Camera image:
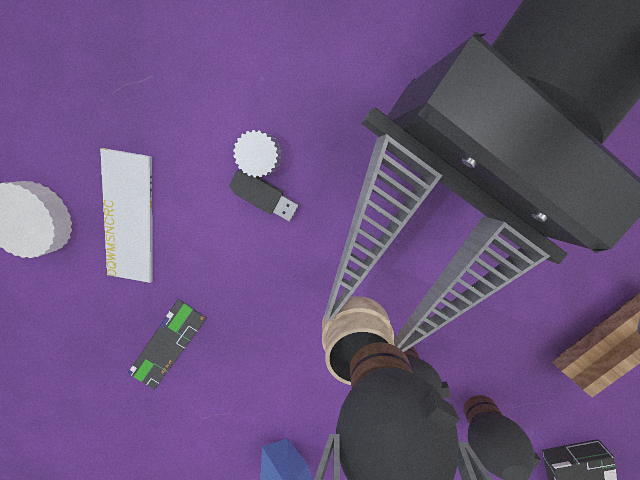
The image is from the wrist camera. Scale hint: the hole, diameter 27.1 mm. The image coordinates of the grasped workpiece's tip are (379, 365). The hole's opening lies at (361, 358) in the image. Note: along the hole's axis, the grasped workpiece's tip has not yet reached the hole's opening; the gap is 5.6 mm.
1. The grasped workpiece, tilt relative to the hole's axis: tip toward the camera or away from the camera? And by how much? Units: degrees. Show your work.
If it were straight, the grasped workpiece would be seen about 43° from end-on
It's seen about 40° from end-on
Its tail end leans 43 - 40 = 3° toward the camera, so its tip points away from the camera
So: away, 3°
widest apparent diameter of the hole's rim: 64 px
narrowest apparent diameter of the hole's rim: 51 px
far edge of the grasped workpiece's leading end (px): (383, 387)
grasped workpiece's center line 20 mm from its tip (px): (387, 405)
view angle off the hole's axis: 41°
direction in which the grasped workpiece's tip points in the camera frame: [0.04, -0.32, 0.95]
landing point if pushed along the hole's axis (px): (376, 356)
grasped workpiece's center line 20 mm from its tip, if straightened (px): (389, 407)
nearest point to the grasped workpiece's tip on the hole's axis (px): (362, 368)
